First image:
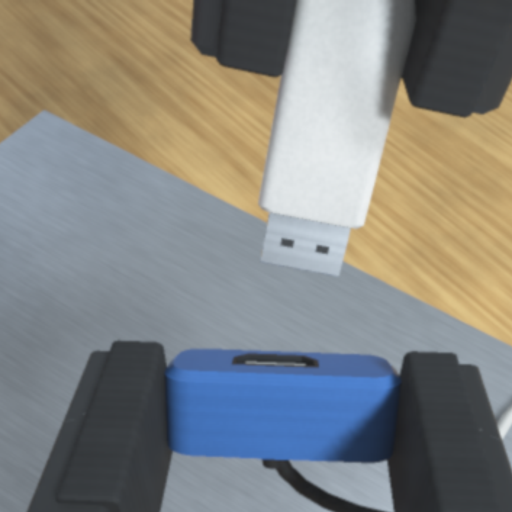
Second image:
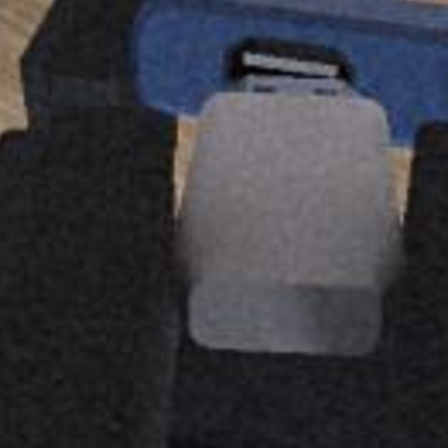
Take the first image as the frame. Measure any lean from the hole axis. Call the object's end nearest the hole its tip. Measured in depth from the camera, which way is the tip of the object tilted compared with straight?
Away from the camera
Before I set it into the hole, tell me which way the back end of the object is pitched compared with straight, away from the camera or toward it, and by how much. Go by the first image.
Toward the camera by 4°
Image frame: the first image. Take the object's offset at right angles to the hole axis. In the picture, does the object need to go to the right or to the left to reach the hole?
It needs to go to the left.
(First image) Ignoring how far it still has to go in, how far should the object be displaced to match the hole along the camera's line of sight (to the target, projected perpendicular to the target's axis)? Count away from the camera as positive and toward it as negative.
-1.5 mm
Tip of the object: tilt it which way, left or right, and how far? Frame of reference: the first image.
9° to the right
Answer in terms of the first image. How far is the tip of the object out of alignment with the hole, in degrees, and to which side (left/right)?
9 degrees, left
